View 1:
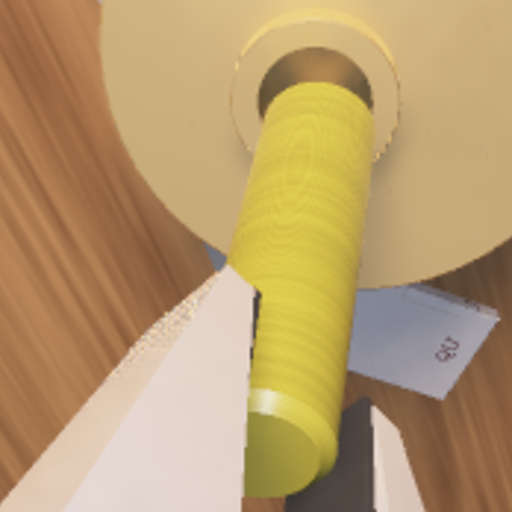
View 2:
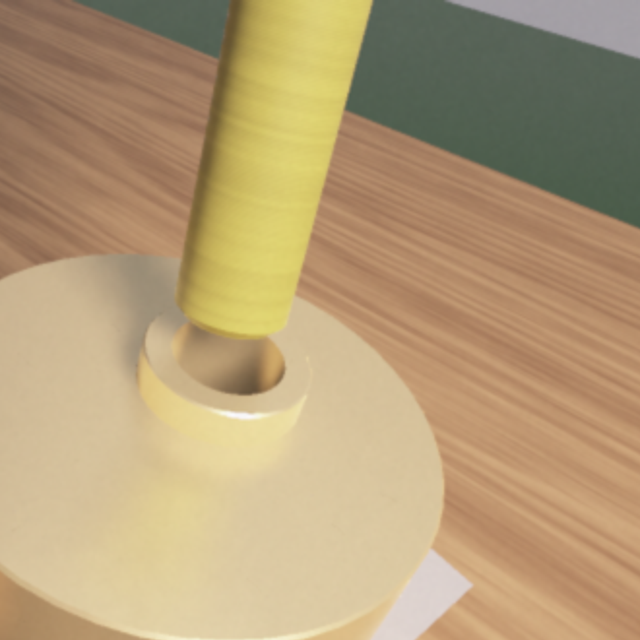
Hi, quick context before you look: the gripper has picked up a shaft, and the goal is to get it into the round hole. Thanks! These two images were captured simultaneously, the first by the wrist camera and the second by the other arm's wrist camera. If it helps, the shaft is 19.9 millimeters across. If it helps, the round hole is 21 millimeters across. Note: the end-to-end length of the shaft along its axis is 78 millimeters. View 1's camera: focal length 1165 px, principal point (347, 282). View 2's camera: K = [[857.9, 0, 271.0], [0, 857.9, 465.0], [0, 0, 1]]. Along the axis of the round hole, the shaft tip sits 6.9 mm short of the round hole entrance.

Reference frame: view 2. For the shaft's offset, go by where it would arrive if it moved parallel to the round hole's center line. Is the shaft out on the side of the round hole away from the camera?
Yes
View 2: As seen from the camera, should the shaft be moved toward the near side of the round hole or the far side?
near
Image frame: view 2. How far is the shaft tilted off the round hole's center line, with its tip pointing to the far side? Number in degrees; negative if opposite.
-13
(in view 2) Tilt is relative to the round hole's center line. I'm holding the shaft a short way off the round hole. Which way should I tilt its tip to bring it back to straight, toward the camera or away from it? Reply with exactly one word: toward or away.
away
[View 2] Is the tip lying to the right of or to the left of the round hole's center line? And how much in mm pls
2.0 mm left
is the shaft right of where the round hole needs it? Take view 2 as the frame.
no
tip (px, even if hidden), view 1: (320, 125)
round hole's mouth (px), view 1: (315, 103)
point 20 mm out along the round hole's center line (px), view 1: (312, 141)
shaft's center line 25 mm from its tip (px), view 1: (304, 208)
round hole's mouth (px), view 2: (229, 354)
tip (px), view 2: (228, 318)
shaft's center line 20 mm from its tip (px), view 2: (254, 206)
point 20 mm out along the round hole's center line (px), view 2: (258, 262)
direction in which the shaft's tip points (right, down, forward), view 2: [-0.23, 0.82, 0.52]
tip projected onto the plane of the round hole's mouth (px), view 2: (219, 348)
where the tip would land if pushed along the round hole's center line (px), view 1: (321, 113)
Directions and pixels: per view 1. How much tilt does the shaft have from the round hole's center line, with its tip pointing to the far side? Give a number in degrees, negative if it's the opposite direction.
-13
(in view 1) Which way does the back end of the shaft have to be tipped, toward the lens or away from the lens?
Toward the lens
